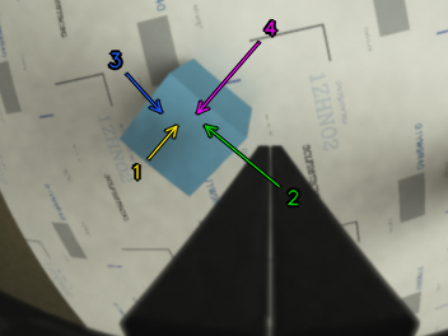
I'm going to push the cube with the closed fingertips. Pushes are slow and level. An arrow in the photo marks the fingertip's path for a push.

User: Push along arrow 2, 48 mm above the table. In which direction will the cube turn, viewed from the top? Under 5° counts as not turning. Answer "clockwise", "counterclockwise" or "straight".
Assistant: counterclockwise
